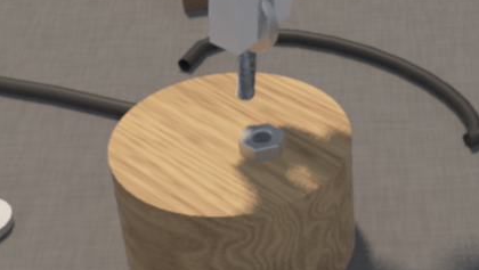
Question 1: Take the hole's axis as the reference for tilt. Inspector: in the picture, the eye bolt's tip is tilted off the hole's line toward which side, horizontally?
Left
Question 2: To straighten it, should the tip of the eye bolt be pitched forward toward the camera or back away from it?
The tip should be pitched forward toward the camera.
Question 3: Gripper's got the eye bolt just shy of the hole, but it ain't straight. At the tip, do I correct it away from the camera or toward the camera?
Toward
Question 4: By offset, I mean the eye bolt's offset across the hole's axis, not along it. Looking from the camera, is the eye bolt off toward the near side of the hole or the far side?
Far side
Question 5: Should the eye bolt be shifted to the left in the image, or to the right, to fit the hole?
It should be shifted to the right.
